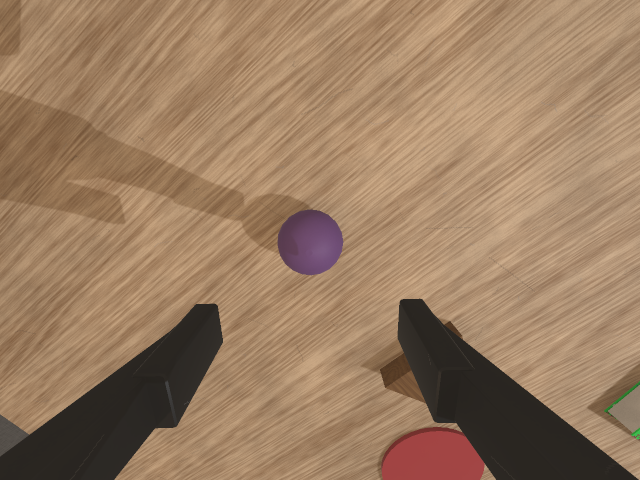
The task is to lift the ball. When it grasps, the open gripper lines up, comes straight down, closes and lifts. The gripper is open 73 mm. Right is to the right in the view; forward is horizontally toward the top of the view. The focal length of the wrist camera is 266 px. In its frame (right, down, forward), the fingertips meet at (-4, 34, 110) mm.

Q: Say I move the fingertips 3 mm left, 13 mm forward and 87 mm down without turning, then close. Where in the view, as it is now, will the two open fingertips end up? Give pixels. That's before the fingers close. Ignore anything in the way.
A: (258, 237) and (361, 235)

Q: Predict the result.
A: It's held firmly, and lifts cleanly.
